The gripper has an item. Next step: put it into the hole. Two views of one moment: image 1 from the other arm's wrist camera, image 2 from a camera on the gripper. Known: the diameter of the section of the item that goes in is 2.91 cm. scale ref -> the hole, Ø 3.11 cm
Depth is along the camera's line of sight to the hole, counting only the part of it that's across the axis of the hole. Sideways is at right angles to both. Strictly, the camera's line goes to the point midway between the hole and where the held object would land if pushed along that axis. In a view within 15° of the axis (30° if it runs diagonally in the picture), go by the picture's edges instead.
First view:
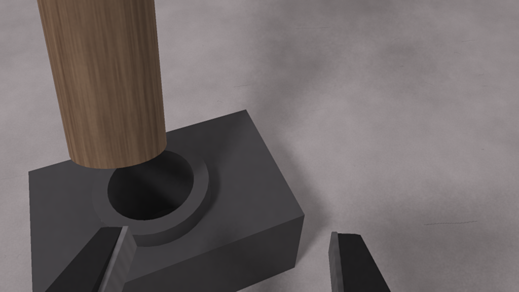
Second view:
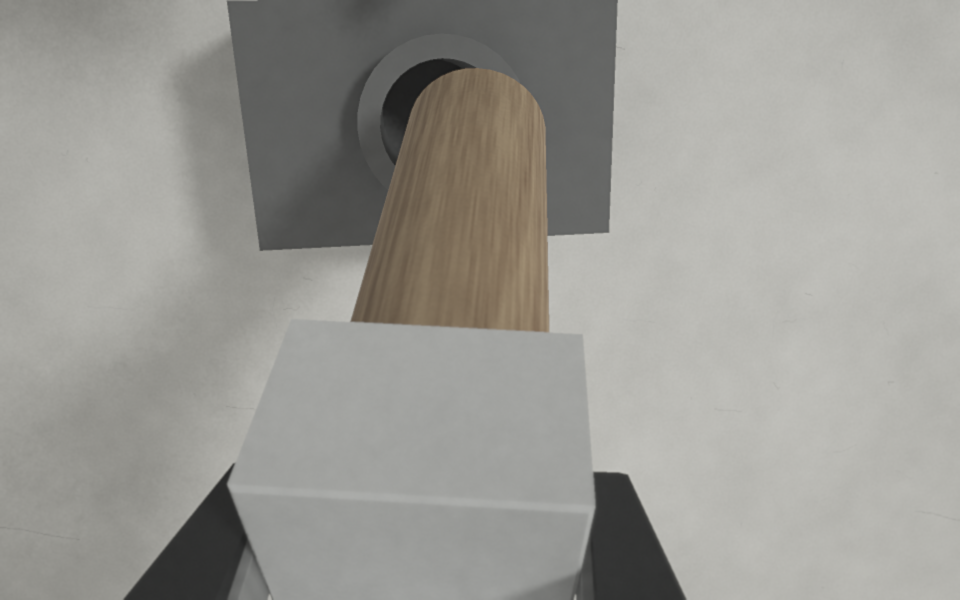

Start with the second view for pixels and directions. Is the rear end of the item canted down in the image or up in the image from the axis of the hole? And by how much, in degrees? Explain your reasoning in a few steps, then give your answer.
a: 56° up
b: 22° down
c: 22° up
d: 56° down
Tip at (477, 134)
50 mm back along its center line: (457, 285)
If it were straight, that would be at (515, 167)
The difference has a component of 123.0 px down in the image
At about 6.44 px/mm, that's 123.0 / 6.44 = 19.1 mm
Its rear end leans asin(19.1 / 50) = 22° that way, so its tip points up in the image
Answer: b
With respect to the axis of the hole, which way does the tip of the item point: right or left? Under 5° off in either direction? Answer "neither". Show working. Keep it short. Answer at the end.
Tip at (477, 134)
50 mm back along its center line: (457, 285)
If it were straight, that would be at (515, 167)
The difference has a component of 54.8 px left
At about 6.51 px/mm, that's 54.8 / 6.51 = 8.4 mm
Its rear end leans asin(8.4 / 50) = 10° that way, so its tip points right
Answer: right
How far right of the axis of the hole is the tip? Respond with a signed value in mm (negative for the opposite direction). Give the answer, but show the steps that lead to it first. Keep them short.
Tip at (477, 134), hole at (444, 126)
Gap along the axis ≈ 22.8 mm
Pushed straight in, it lands at (466, 125)
Its miss has a component of 21.5 px right
Scale that way ≈ 4.11 px/mm
Offset = 21.5 / 4.11 = 5.2 mm
Answer: +5.2
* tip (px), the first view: (119, 146)
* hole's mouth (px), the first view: (151, 182)
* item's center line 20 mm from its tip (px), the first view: (110, 85)
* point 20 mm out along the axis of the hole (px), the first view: (138, 147)
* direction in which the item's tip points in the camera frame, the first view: [-0.02, 0.91, 0.42]
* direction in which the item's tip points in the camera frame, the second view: [0.05, -0.66, 0.75]
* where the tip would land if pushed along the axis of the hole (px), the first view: (136, 186)
